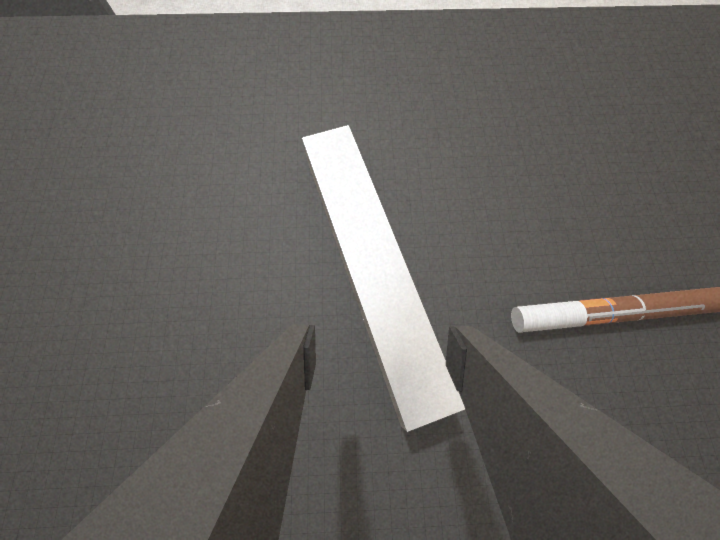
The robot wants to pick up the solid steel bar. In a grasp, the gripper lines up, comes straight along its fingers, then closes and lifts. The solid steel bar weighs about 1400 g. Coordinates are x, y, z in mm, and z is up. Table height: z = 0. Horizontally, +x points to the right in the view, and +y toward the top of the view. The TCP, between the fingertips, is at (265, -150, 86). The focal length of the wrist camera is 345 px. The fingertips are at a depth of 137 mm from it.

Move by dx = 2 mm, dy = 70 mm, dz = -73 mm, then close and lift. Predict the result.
It swings in the fingers, since they grip too far from its center of mass.
